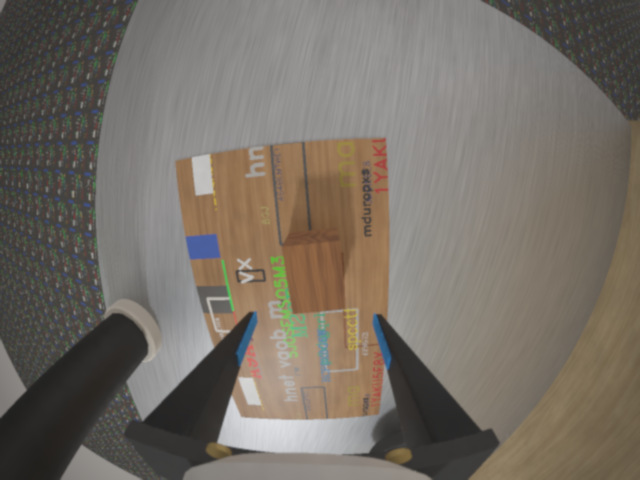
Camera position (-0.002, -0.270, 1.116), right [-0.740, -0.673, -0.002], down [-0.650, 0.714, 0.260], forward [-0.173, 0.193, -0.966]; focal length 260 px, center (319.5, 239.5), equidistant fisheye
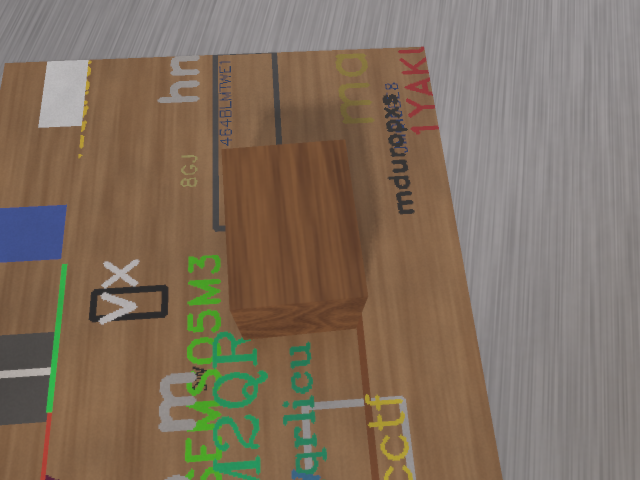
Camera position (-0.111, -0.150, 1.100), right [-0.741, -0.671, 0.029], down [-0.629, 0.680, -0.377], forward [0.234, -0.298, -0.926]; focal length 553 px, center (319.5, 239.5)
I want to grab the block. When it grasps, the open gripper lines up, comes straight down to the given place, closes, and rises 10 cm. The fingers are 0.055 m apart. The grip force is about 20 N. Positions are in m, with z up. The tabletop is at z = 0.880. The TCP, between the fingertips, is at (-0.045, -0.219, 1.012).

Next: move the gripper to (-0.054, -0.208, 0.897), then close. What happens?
It's held firmly, and lifts cleanly.

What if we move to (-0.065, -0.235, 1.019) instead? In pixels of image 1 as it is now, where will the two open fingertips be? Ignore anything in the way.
(309, 329) and (426, 326)

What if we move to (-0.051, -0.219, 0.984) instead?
(277, 297) and (371, 299)
